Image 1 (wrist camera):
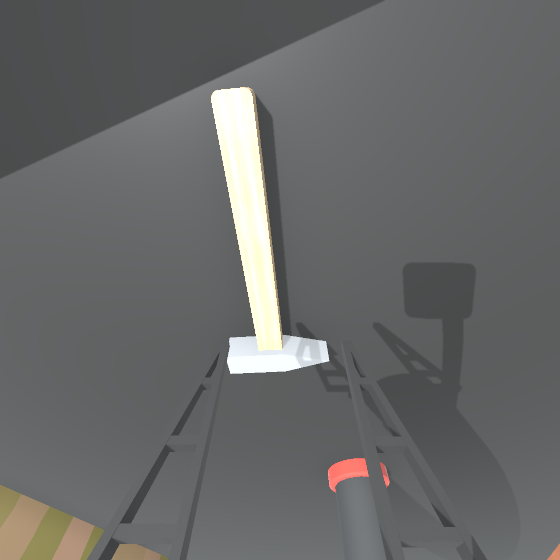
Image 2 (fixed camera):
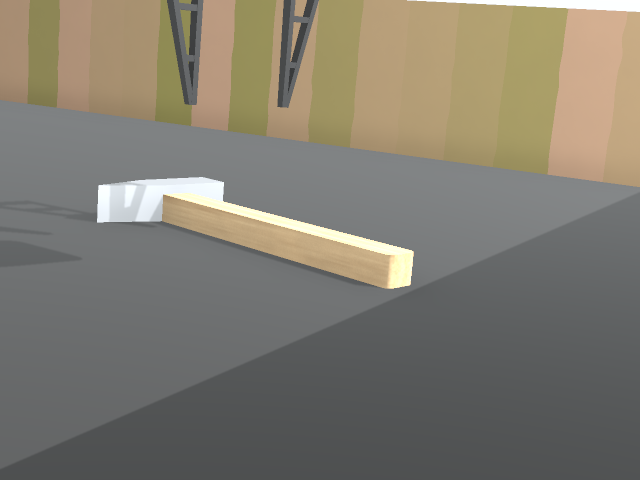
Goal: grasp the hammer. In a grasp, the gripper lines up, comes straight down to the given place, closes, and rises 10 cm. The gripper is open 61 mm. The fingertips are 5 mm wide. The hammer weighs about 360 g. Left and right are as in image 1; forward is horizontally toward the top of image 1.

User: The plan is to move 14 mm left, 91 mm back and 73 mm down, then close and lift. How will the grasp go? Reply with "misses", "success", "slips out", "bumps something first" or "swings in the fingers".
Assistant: bumps something first

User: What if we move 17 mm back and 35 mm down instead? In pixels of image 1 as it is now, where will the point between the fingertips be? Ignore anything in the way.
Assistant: (284, 321)

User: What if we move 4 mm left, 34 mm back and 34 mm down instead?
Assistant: (279, 340)

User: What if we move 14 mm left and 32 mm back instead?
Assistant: (262, 379)

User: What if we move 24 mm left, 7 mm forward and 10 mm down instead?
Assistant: (241, 320)
